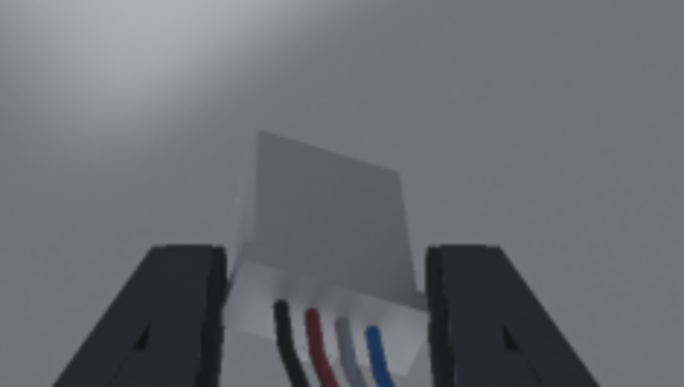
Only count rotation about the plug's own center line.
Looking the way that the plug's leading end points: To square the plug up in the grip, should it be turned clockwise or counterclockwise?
Counterclockwise

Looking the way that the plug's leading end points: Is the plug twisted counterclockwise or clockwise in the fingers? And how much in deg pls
Clockwise, 20 degrees

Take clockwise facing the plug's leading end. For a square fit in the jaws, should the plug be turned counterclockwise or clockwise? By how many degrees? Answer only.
Clockwise, 20 degrees

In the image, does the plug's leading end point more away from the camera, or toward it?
Away

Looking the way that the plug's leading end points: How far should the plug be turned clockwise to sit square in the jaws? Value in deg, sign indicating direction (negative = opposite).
-20
